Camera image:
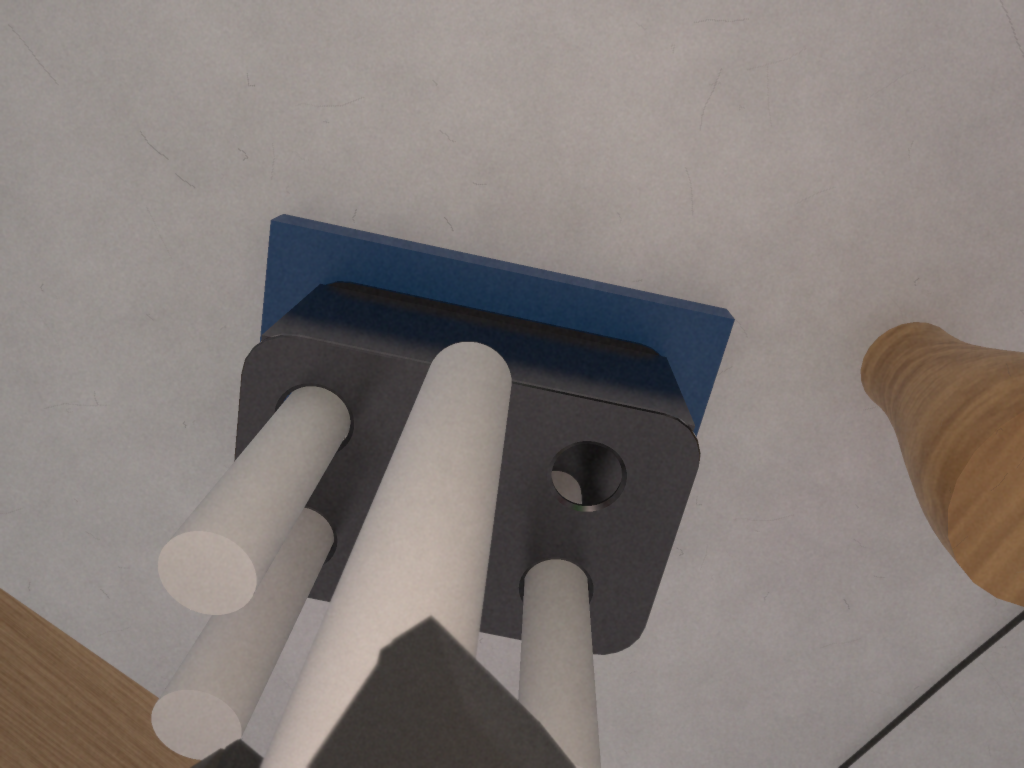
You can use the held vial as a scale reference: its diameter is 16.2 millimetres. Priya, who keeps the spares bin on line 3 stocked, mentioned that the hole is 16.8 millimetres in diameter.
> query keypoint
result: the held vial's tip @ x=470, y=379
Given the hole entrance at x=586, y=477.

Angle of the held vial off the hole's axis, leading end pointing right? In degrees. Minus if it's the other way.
0
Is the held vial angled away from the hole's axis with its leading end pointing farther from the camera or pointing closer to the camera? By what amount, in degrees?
0°
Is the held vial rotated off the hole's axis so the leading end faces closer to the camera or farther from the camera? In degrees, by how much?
0°
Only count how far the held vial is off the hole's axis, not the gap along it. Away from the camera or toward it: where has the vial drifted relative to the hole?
Toward it
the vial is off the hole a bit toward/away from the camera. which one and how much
toward, 33.0 mm
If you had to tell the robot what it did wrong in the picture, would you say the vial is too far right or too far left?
I'd say it's too far left.
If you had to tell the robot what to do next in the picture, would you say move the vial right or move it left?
I'd say move it right.
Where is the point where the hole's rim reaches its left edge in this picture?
x=551, y=475
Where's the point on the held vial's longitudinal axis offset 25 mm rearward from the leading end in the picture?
x=455, y=434
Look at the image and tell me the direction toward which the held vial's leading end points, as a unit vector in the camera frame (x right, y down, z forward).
[0.05, -0.36, 0.93]
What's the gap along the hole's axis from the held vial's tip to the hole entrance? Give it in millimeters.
24.9 mm
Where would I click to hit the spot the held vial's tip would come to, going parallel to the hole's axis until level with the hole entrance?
x=480, y=339
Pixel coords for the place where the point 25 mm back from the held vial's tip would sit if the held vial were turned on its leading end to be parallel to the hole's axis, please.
x=455, y=434
